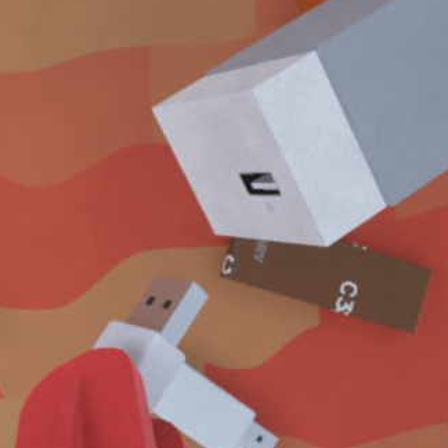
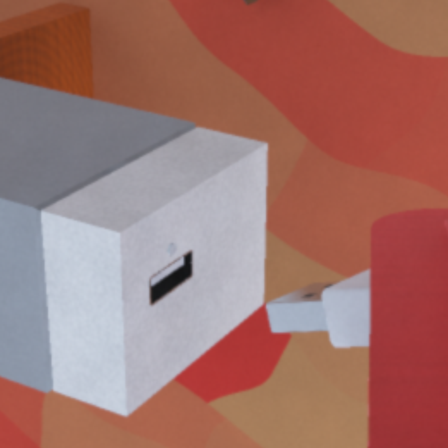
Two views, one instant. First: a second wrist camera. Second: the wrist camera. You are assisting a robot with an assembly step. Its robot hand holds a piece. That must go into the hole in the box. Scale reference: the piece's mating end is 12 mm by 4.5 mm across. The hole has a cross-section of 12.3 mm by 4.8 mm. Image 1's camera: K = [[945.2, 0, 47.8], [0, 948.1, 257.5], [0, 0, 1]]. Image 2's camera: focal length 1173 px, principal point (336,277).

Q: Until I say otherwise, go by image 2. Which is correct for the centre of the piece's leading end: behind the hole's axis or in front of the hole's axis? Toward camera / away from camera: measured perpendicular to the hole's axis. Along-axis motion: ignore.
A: in front

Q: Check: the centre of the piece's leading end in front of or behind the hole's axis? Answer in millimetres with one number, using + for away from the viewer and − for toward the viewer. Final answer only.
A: -10.0
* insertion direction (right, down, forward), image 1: [0.83, -0.52, 0.22]
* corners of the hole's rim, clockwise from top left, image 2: (149,279), (191,250), (191,275), (150,305)
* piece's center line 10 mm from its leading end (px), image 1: (154,328)

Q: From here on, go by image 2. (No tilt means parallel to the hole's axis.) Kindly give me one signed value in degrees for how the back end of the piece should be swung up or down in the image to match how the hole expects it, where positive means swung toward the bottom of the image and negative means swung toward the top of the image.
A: +14°

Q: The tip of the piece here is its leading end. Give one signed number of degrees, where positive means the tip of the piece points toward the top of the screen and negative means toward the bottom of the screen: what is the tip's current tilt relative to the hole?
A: -14
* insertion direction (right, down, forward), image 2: [-0.89, -0.24, 0.38]
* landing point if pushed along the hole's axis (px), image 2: (142,263)
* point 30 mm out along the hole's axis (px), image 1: (138,262)
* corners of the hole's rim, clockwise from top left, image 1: (239,173), (270,173), (281,194), (249,194)
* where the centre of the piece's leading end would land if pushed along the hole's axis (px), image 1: (294,211)
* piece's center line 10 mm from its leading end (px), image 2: (346,304)
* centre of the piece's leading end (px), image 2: (292,307)
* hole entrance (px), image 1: (259,184)

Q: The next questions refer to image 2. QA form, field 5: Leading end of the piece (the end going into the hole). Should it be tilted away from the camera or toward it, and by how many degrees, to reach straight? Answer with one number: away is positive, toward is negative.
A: -17°

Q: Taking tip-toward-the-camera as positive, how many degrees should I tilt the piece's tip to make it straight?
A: 17 degrees
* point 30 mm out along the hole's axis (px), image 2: (332,324)
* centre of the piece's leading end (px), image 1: (182,284)
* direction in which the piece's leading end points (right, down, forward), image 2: [-0.79, 0.05, 0.61]
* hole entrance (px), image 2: (171,277)

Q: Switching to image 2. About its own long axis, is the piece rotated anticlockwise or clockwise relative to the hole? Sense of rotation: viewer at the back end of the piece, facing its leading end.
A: clockwise

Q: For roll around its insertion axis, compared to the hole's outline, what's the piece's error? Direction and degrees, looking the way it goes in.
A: Clockwise 8°

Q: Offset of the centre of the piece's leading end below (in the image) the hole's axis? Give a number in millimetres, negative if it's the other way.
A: -0.8

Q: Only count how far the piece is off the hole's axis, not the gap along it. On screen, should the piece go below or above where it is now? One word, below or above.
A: below
